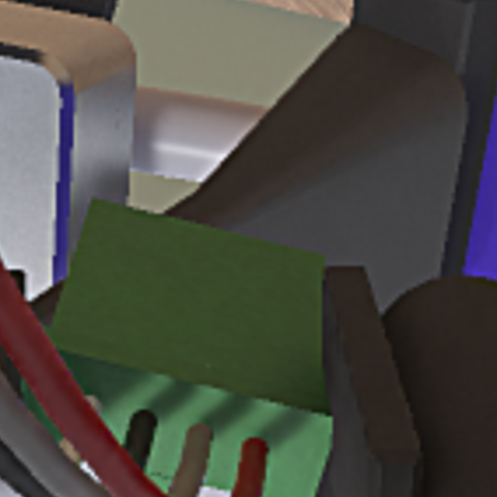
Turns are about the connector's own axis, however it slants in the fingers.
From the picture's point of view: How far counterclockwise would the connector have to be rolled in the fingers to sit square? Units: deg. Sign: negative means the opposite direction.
+13.9
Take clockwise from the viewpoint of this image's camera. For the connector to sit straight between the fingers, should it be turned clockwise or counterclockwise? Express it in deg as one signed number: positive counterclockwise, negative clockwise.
+13.9
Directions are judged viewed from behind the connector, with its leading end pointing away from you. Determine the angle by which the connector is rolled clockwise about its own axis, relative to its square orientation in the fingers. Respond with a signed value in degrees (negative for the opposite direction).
+13.9
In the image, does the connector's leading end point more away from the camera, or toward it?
Away
